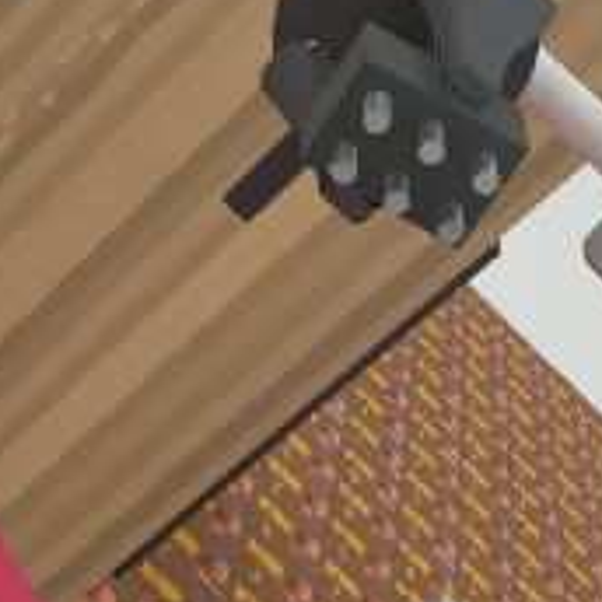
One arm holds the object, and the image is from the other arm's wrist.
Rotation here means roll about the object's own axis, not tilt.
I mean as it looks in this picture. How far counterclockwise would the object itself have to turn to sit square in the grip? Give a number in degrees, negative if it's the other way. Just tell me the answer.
-12
